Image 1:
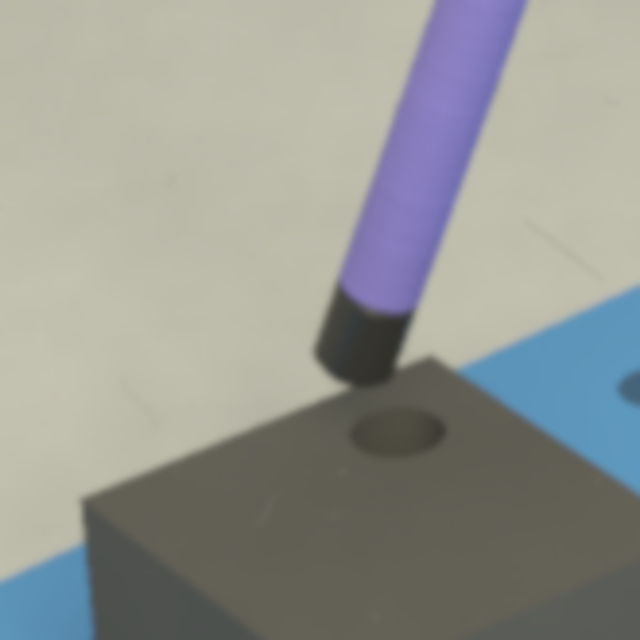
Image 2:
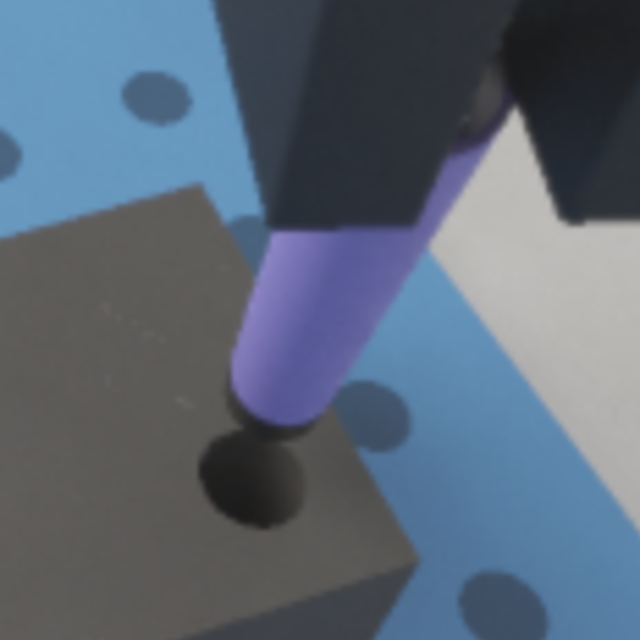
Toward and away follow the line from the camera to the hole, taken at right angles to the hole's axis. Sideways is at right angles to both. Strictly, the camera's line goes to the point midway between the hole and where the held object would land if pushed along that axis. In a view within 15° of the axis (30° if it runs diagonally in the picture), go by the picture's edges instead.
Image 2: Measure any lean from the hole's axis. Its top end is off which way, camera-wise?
Toward the camera.

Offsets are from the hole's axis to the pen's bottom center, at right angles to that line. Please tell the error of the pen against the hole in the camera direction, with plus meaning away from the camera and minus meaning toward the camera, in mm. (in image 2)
+5 mm

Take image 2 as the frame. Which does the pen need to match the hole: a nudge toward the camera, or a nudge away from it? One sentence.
It needs a nudge toward the camera.

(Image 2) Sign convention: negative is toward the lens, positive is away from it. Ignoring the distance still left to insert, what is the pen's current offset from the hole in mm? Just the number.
5
